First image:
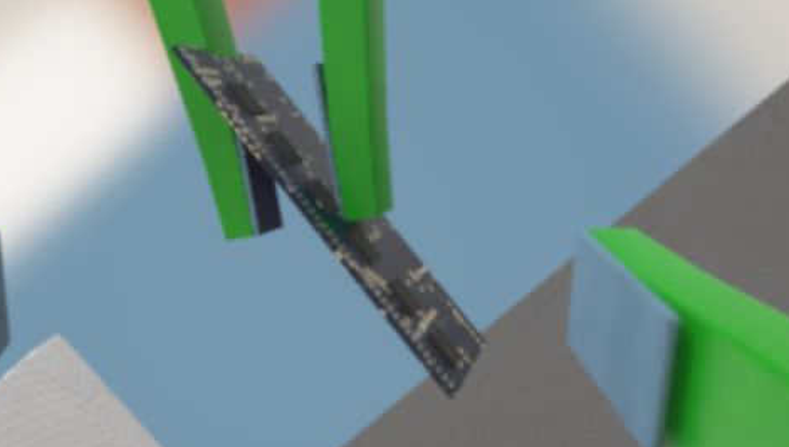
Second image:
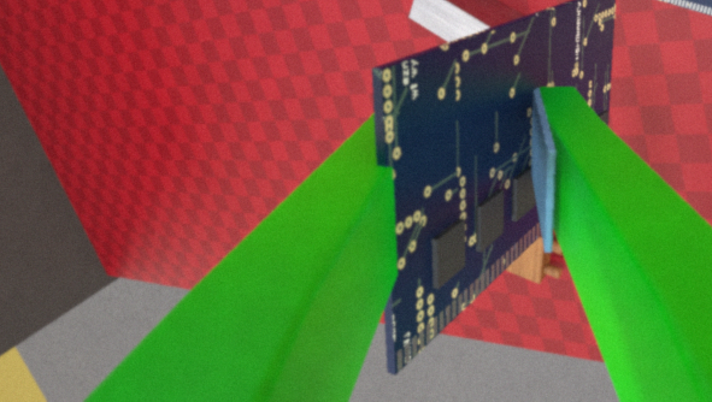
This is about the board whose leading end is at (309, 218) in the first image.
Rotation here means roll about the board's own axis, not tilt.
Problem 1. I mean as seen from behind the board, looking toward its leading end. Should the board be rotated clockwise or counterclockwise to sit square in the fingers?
Counterclockwise
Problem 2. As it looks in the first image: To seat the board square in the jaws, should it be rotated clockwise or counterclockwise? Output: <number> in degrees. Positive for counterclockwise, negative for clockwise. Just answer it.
-30
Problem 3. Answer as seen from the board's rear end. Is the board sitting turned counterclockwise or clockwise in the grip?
Clockwise
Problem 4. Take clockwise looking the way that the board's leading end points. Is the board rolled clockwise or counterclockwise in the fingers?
Clockwise
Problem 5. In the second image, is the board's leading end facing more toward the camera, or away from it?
Away
